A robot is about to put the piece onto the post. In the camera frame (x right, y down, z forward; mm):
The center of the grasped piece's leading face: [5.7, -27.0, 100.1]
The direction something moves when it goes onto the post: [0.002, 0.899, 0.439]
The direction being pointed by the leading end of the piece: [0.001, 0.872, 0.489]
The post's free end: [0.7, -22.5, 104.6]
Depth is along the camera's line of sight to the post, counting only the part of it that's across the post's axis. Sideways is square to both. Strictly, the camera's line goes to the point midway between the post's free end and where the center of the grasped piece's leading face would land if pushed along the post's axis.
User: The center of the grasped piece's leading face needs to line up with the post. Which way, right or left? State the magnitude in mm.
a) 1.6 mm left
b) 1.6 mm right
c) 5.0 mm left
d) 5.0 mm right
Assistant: c
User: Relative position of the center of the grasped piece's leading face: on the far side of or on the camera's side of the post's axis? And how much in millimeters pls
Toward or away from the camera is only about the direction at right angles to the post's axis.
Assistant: 1.9 mm to the camera's side
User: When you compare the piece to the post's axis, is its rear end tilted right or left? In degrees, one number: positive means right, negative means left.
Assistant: 0
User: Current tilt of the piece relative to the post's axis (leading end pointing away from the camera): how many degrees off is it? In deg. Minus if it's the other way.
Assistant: 3
